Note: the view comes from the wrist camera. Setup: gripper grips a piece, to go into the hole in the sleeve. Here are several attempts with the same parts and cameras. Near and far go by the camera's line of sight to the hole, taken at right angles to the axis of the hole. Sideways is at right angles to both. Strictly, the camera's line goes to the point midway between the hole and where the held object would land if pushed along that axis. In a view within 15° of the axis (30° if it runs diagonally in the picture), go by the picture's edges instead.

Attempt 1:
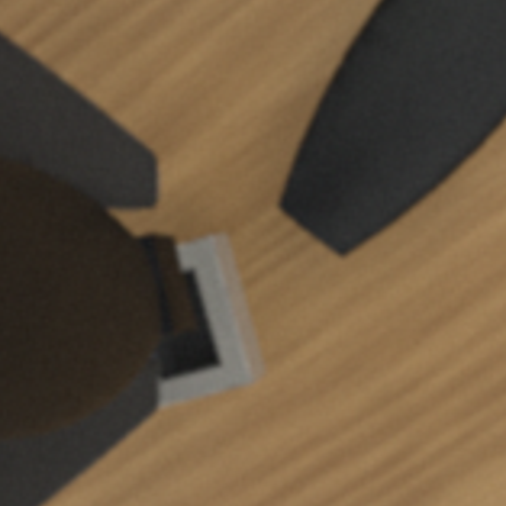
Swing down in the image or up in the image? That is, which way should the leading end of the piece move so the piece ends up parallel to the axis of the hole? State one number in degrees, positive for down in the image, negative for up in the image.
-4
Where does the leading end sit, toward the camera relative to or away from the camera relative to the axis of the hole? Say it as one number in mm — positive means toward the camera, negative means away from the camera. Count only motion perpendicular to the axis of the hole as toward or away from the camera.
+4.8
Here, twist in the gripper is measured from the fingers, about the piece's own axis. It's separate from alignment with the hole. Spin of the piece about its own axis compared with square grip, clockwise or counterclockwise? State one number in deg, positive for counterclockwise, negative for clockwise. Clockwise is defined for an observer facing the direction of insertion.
+14
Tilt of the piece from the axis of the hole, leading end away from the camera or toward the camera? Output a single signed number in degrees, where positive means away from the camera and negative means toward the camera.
+2

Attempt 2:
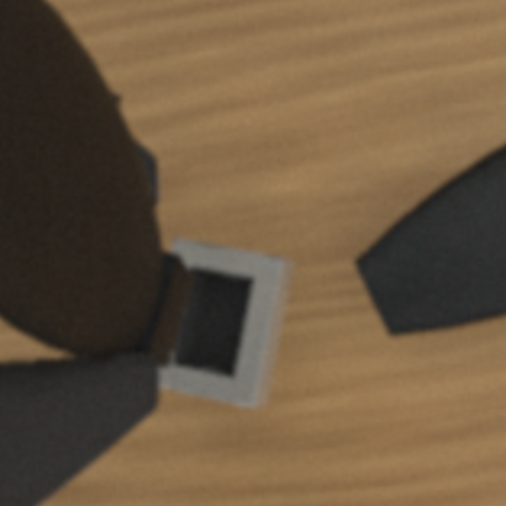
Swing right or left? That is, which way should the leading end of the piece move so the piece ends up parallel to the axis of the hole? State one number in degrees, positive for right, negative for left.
+2
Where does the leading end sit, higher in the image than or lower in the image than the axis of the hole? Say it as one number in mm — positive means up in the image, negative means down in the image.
-0.3
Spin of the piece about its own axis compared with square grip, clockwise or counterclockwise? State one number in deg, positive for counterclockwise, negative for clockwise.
-14
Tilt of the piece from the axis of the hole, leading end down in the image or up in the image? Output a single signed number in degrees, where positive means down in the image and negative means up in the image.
+13

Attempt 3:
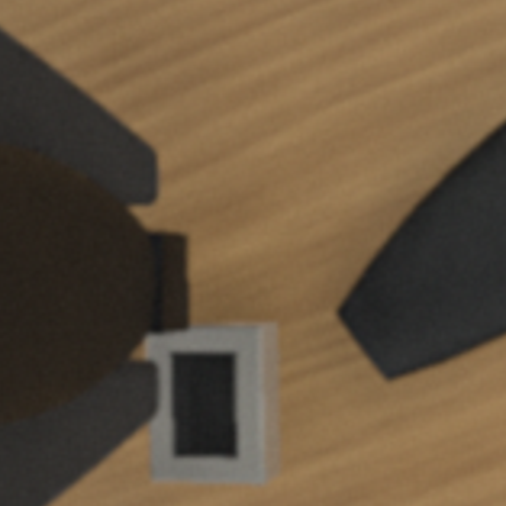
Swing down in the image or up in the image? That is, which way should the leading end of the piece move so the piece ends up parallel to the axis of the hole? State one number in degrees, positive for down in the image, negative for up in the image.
0
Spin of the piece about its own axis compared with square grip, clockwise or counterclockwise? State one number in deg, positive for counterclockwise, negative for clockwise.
0
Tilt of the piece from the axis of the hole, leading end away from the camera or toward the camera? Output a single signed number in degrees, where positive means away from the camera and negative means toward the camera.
0

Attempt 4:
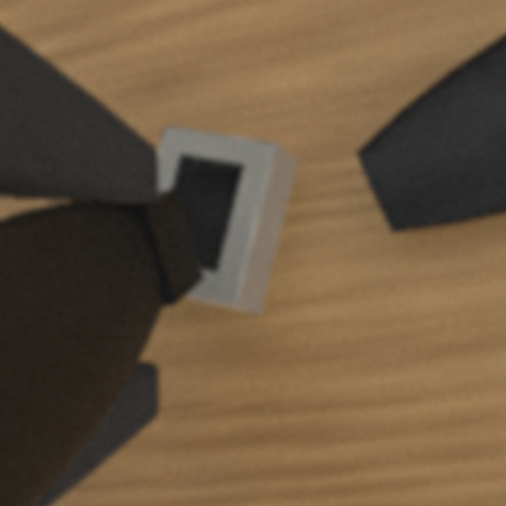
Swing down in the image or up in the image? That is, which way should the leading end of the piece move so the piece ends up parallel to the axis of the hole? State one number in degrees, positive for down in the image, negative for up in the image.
+24
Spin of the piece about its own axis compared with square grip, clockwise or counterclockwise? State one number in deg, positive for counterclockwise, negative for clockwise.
+11
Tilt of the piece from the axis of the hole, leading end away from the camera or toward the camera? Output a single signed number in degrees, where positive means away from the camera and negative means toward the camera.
+14

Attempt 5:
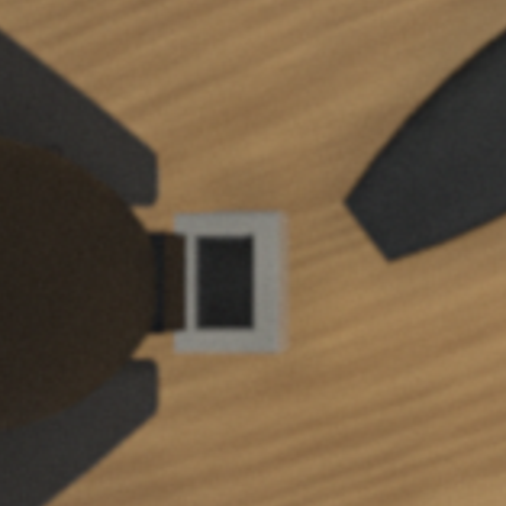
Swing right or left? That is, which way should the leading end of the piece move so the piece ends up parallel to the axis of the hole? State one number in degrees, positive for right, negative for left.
0
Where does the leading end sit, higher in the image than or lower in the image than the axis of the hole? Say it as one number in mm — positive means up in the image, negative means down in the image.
0.0
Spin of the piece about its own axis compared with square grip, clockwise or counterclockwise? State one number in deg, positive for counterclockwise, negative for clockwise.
0
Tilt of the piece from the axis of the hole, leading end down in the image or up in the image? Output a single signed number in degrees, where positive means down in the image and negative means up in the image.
0

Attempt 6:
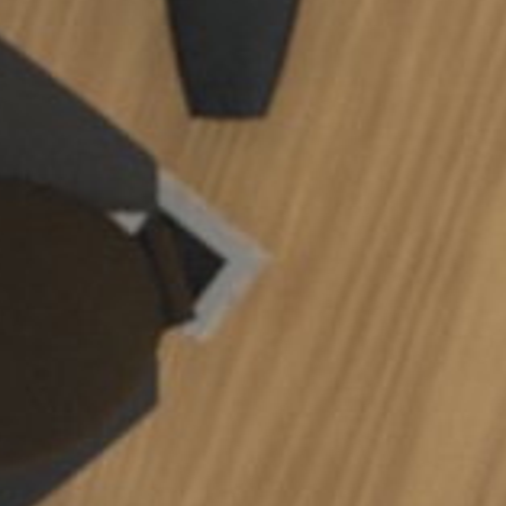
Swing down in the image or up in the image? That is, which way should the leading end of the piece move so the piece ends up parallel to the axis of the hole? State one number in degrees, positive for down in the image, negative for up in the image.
+2
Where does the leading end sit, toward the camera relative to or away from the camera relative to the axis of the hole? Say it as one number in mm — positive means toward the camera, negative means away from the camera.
+5.7
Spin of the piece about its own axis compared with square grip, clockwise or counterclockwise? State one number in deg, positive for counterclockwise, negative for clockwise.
+17
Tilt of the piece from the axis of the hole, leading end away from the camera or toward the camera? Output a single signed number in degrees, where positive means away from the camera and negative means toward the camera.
+2
